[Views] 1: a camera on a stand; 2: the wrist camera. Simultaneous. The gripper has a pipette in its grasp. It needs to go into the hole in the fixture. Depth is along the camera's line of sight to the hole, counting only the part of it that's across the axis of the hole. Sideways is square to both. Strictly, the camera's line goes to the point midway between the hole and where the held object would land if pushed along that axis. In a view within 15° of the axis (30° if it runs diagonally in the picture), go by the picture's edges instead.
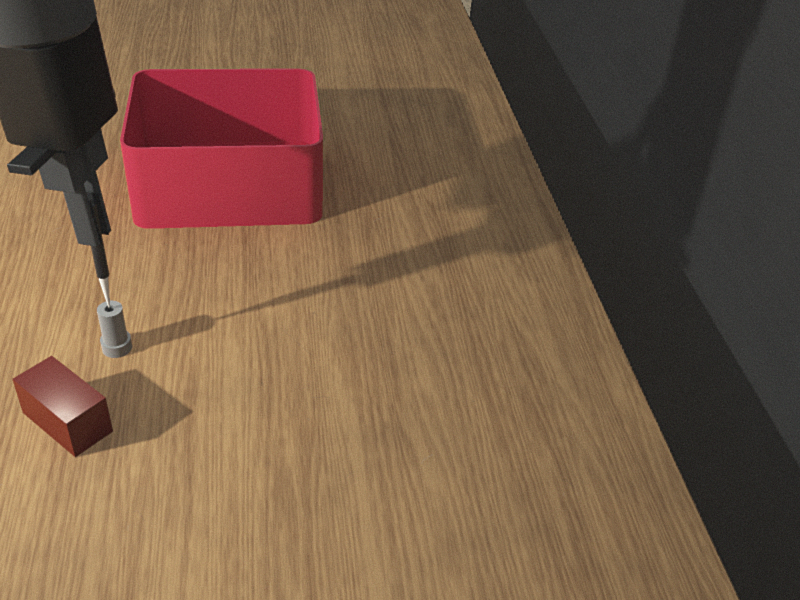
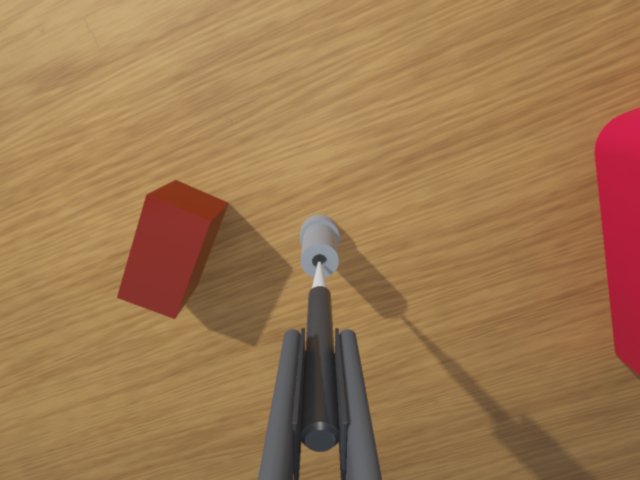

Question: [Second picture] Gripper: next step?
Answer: It's lined up and straight, so slide it straight in.
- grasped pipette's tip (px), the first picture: (109, 306)
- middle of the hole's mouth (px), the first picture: (109, 308)
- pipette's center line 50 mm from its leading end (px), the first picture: (98, 250)
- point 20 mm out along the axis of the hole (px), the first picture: (105, 287)
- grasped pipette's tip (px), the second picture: (319, 263)
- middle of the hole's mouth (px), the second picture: (319, 261)
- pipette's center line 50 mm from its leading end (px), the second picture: (319, 330)
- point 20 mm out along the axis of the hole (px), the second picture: (319, 282)
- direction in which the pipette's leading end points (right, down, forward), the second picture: [0.00, -0.36, 0.93]
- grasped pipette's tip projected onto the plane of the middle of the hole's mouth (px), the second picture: (319, 261)
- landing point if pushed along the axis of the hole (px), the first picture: (109, 308)

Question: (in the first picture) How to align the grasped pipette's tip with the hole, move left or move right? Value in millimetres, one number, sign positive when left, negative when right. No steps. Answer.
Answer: 0.1
